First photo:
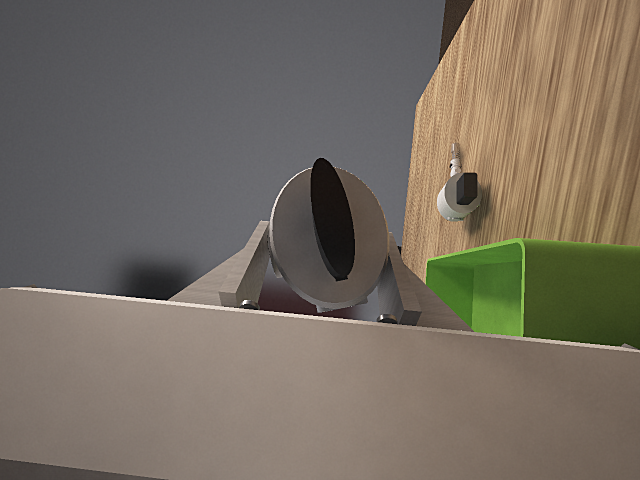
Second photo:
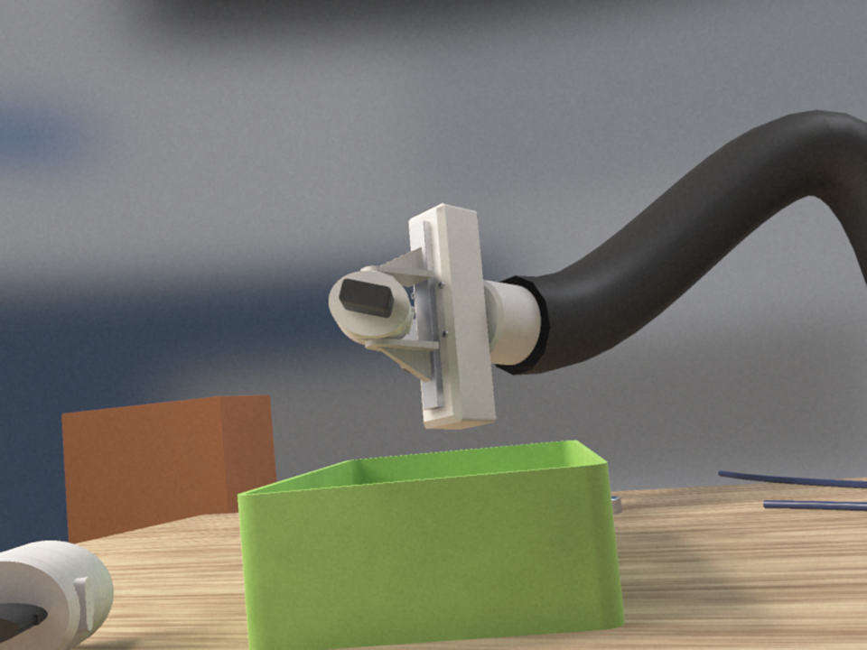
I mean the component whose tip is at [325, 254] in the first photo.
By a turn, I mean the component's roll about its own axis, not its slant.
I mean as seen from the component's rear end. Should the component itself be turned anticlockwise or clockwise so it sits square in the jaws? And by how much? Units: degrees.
17° clockwise
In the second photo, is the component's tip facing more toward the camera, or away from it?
Toward
